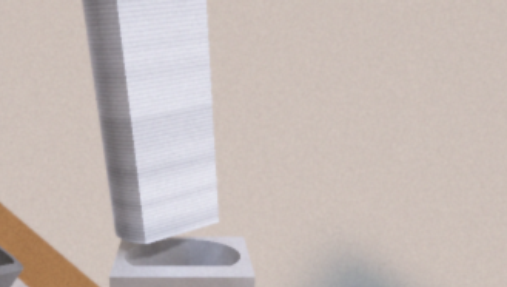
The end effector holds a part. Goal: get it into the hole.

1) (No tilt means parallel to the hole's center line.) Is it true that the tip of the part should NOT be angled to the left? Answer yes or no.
no
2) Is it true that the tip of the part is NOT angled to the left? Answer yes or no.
yes
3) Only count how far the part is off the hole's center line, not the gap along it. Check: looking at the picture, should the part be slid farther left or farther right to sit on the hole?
Farther right
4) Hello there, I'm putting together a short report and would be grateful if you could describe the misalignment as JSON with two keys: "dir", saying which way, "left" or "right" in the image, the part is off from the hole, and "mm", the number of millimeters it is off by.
{"dir": "left", "mm": 2.9}
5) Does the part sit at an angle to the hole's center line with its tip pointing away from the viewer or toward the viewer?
Away
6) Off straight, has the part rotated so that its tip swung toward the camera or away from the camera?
Away from the camera
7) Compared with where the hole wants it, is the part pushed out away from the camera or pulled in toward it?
Pushed out
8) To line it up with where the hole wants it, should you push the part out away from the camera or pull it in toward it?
Pull in
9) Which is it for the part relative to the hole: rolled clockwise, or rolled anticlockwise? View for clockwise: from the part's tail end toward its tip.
Anticlockwise
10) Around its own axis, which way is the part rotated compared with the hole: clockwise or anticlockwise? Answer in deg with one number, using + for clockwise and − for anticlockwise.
-34
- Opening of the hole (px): (182, 255)
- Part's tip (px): (166, 226)
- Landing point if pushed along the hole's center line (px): (167, 241)
